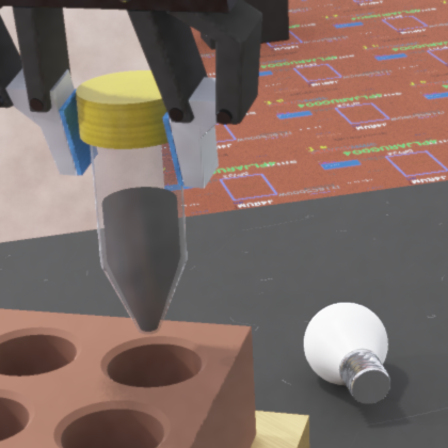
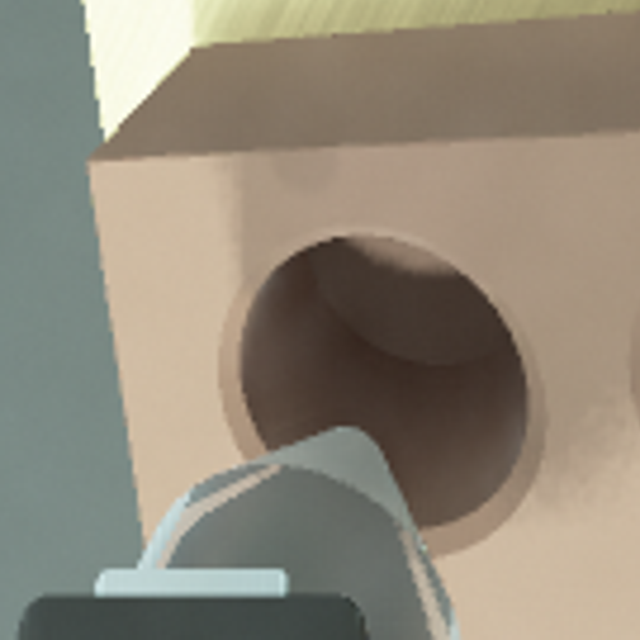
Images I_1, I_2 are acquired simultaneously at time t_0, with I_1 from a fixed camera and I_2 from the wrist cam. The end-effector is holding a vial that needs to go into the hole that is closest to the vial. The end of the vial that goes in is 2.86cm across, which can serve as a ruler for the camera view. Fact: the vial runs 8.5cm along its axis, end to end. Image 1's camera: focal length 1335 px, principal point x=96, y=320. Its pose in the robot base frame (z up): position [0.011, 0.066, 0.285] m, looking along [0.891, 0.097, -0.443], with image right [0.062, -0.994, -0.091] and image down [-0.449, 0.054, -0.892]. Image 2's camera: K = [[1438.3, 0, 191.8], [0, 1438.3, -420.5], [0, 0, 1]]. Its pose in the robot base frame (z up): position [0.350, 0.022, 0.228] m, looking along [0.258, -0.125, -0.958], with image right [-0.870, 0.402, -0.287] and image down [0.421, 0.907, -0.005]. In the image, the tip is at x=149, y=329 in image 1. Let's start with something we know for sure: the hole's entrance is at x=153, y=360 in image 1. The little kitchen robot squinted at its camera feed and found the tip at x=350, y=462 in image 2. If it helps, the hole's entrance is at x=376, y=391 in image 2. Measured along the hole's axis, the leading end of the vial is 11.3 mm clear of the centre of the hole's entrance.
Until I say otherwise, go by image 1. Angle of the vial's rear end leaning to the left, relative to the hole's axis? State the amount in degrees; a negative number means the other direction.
-0.4
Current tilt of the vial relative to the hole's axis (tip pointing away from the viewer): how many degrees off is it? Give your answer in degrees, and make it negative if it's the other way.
0.2
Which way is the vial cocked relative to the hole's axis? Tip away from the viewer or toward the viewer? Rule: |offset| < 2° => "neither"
neither
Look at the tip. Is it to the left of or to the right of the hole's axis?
Left
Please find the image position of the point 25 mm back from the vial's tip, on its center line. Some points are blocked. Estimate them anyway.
x=144, y=262
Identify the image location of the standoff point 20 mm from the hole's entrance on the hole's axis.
x=149, y=308
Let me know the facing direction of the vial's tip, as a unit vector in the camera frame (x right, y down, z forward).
[0.08, 0.89, 0.45]
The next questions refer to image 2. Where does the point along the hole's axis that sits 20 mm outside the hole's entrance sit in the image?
x=343, y=501
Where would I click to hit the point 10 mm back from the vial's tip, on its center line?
x=331, y=521
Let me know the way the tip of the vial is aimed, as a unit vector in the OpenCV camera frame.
[0.29, 0.01, 0.96]
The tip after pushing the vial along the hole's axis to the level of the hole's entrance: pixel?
x=368, y=402
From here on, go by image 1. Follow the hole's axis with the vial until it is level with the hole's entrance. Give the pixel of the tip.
x=151, y=359
